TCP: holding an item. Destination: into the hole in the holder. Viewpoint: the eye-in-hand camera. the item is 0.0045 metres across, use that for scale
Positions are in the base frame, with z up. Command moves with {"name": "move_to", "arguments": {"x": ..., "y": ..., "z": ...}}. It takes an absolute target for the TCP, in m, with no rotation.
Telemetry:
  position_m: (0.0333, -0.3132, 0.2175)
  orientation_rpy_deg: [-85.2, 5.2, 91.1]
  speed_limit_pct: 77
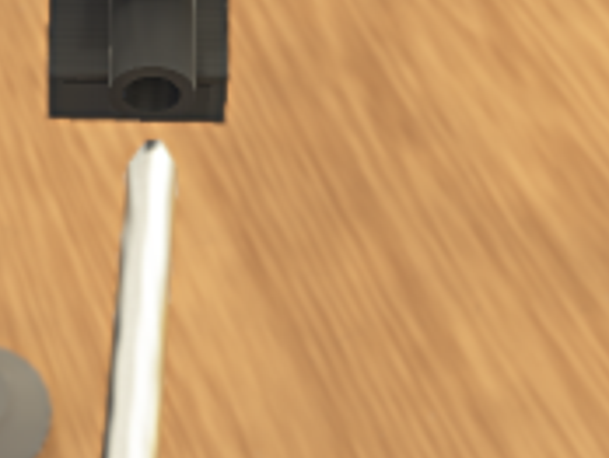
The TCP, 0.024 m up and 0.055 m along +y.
{"name": "move_to", "arguments": {"x": 0.0333, "y": -0.2582, "z": 0.2415}}
